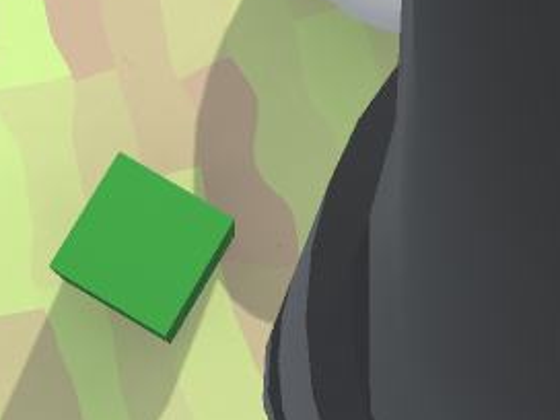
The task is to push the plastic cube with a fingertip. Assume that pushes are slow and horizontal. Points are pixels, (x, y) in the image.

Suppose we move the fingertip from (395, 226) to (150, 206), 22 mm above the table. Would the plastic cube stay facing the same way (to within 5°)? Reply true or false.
false
